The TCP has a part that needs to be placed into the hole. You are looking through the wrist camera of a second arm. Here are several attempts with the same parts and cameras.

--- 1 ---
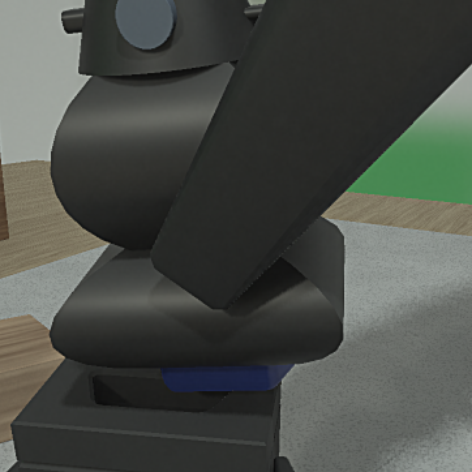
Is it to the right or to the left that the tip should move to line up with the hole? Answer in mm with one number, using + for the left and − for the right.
11.3
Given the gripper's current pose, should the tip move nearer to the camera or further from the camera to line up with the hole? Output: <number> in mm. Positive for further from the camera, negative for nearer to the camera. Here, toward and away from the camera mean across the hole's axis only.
2.4
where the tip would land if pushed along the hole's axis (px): [225, 394]
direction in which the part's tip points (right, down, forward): [0.11, 0.87, 0.49]

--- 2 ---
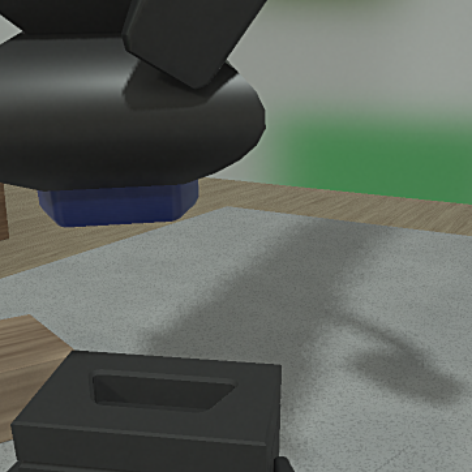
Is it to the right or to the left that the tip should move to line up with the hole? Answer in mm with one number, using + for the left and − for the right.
-3.7
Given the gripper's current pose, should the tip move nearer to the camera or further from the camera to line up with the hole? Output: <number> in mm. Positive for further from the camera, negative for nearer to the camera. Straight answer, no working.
-3.2
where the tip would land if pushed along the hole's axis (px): [134, 382]
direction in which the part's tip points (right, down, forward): [0.01, 0.88, 0.47]

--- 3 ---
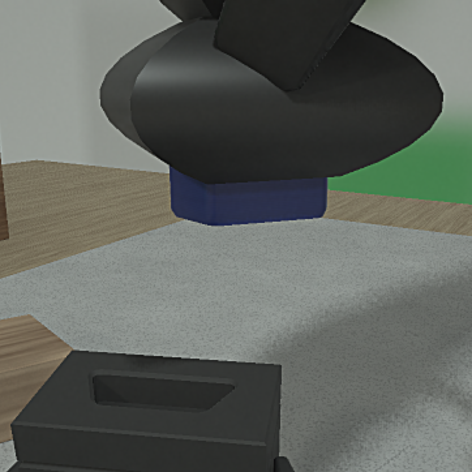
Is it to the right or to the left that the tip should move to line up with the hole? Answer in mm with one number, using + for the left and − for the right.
16.6
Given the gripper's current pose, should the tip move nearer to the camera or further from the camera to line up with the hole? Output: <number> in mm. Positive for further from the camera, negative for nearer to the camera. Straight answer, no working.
2.1
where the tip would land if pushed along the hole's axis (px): [257, 393]
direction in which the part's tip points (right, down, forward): [0.00, 0.93, 0.36]
